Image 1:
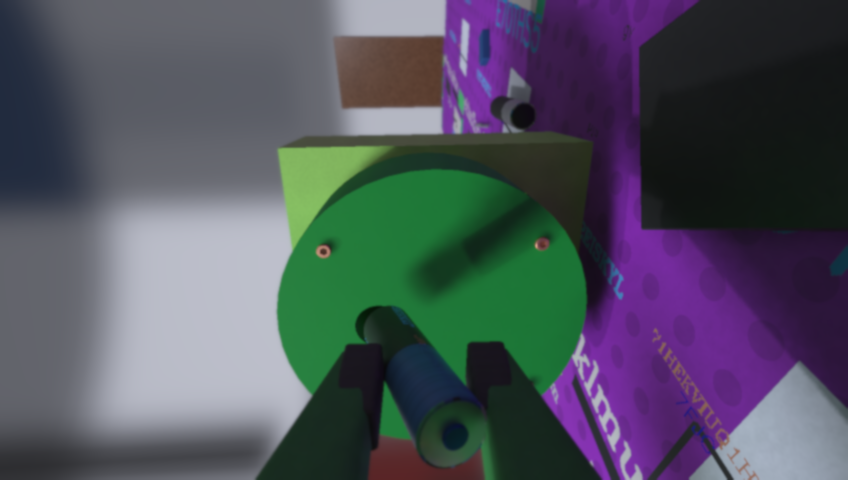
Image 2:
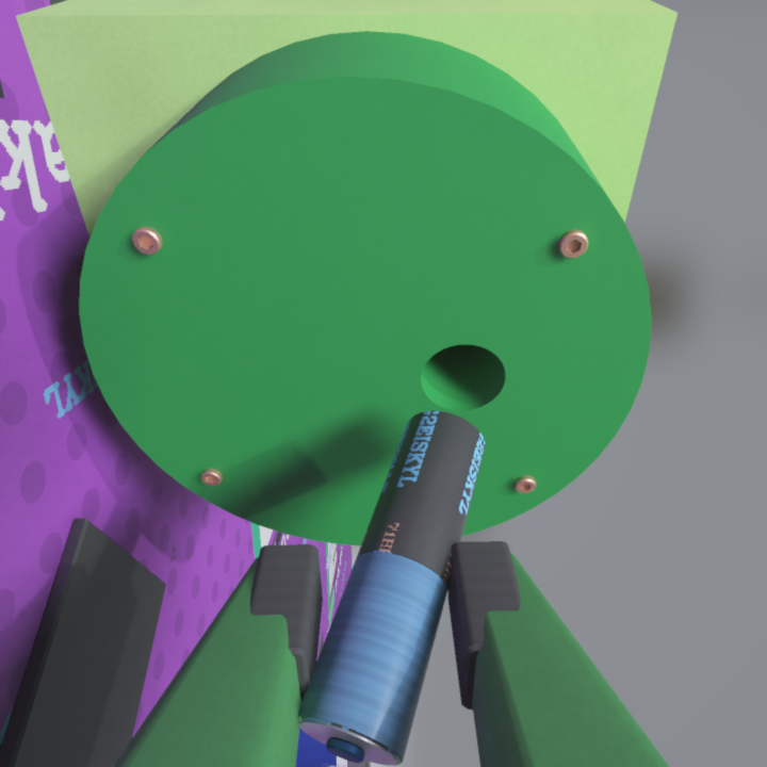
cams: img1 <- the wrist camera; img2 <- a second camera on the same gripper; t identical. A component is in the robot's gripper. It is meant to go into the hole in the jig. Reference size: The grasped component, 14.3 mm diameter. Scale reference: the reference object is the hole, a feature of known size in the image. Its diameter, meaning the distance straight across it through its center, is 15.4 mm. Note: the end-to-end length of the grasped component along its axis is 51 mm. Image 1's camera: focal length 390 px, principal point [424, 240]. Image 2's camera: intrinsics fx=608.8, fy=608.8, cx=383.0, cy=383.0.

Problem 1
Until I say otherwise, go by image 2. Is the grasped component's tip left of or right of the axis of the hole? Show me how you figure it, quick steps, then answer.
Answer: Leading end at [445, 436], hole at [463, 378]
Gap along the axis ≈ 9.6 mm
Pushed straight in, it lands at [443, 401]
Its miss has a component of 21.4 px left
Scale that way ≈ 5.42 px/mm
Offset = 21.4 / 5.42 = 3.9 mm
Answer: Left

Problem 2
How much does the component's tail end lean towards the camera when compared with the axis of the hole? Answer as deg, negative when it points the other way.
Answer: -7

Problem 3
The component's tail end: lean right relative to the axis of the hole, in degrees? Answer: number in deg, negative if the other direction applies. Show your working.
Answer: Leading end at [445, 436]
50 mm back along its center line: [347, 744]
If it were straight, that would be at [463, 745]
The difference has a component of 122.3 px left
At about 8.4 px/mm, that's 122.3 / 8.4 = 14.6 mm
Its tail end leans asin(14.6 / 50) = 17° that way, so its leading end points right
Answer: -17

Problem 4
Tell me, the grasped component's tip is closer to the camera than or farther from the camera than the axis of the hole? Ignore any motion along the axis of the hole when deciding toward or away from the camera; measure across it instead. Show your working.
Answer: Image 2: leading end at [445, 436], hole at [463, 378]
Image 1: leading end at [387, 327], hole at [378, 326]
Let g be the gap along the axis, d the offset away from image 2's camera, and s the offset to the right in image 2
s ≈ -3.9 mm
In image 2 it looks 9.8 mm out along the axis: 0.62 g + 0.78 d + 0.02 s = 9.8
In image 1 it looks 0.3 mm out along the axis: 0.54 g - 0.81 d + 0.21 s = 0.3
Solving: g = 9.6 mm, d = 5.0 mm
Answer: Farther
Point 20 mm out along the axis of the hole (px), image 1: [375, 366]
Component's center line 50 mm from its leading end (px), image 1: [453, 434]
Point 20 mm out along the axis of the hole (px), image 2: [471, 457]
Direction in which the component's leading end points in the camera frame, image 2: [0.31, -0.71, 0.63]
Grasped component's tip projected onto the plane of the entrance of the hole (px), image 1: [388, 311]
